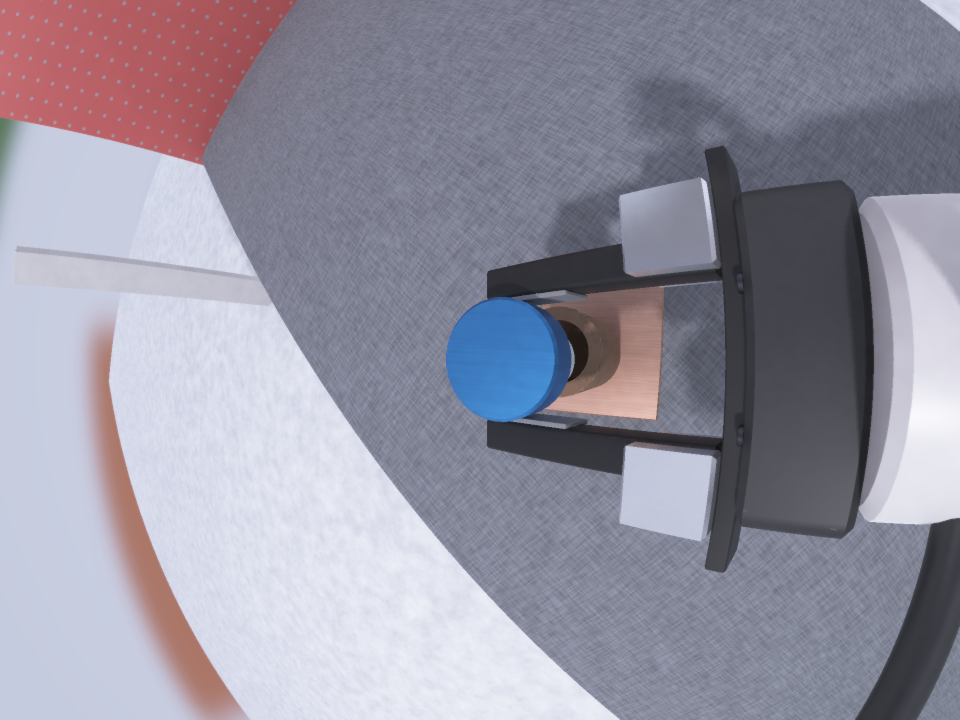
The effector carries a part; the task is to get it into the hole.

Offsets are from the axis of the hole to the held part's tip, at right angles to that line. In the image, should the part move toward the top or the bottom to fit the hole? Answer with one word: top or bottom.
top

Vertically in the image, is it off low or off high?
Low

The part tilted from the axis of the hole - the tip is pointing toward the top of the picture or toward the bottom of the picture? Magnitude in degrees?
0 degrees

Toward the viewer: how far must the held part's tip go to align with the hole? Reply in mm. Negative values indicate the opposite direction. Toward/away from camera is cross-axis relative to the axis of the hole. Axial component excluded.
1

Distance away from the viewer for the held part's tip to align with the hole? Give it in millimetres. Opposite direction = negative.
-1

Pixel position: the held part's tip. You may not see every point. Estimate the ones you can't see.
(544, 359)

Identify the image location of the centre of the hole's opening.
(557, 351)

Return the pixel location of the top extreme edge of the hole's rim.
(558, 319)

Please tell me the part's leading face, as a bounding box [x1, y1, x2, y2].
[515, 328, 574, 390]

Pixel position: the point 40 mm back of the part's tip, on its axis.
(502, 359)

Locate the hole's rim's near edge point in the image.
(588, 352)

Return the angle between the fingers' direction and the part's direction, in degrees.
71 degrees

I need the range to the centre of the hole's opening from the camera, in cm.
17.5 cm

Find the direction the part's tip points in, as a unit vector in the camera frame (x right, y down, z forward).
[0.46, 0.00, 0.89]

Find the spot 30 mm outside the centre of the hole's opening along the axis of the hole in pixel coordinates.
(533, 350)

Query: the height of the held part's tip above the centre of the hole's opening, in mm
14 mm

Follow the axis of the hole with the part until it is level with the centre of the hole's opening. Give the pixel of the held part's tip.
(554, 359)
